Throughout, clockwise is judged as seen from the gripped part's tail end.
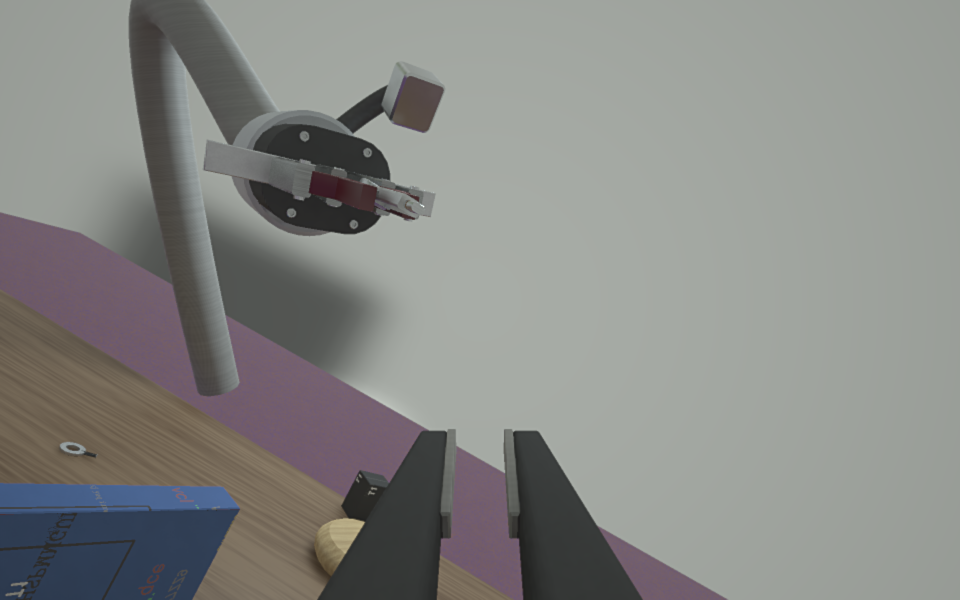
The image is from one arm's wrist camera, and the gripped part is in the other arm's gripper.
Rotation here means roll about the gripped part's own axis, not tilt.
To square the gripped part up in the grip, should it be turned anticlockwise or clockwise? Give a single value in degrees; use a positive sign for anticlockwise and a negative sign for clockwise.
-18
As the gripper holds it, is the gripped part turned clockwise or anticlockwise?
anticlockwise
